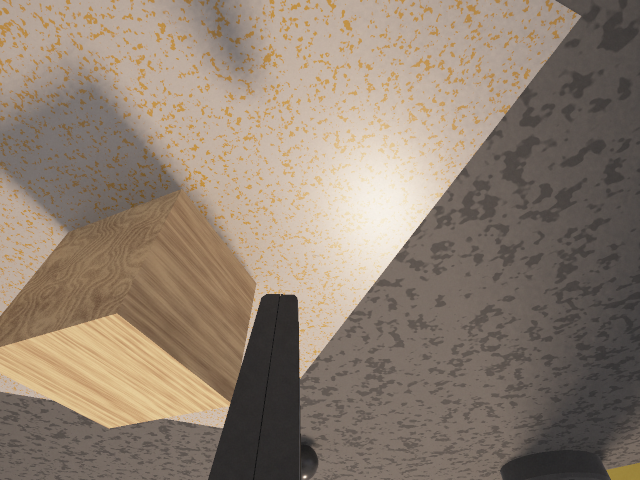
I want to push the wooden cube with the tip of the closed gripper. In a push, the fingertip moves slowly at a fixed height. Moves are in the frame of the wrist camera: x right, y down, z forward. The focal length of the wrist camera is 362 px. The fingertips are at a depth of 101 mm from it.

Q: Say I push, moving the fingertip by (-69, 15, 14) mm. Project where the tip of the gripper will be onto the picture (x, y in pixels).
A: (69, 341)

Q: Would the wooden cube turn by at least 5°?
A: Yes
